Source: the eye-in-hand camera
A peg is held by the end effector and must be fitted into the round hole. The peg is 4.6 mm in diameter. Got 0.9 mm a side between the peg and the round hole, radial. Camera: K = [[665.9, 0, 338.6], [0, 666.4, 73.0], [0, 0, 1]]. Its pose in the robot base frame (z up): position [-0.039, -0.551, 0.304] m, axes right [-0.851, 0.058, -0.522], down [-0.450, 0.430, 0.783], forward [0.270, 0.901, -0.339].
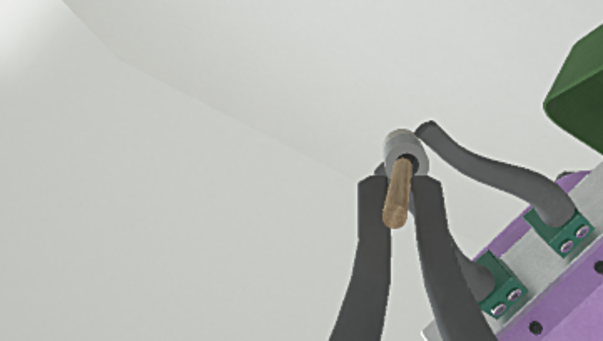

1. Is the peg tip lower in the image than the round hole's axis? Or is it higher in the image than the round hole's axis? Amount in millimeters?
0.9 mm higher
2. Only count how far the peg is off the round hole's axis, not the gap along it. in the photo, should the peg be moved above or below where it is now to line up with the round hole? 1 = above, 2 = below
2
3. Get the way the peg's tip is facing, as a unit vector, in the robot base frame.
[0.19, 0.88, -0.45]
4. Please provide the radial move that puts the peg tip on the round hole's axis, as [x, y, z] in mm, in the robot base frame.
[-1.7, 0.5, -0.1]
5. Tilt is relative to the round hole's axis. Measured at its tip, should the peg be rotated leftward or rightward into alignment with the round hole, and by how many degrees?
Leftward, 5°
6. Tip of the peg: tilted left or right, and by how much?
Right by 5°
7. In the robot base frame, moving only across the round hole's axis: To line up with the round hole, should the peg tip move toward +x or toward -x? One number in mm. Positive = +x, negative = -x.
-1.7
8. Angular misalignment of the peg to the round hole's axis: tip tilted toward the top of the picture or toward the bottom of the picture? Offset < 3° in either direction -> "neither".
neither
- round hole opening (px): [407, 165]
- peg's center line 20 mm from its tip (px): [399, 184]
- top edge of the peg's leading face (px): [402, 158]
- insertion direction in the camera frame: [0.04, -0.07, 1.00]
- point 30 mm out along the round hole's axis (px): [415, 193]
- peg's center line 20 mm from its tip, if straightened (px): [407, 185]
